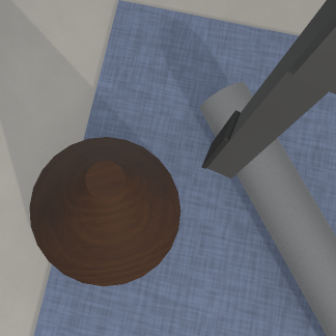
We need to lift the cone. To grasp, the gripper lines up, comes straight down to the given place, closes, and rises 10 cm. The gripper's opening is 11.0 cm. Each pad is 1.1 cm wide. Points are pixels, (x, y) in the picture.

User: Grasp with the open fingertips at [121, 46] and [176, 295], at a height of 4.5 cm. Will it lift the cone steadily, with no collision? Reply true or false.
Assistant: false
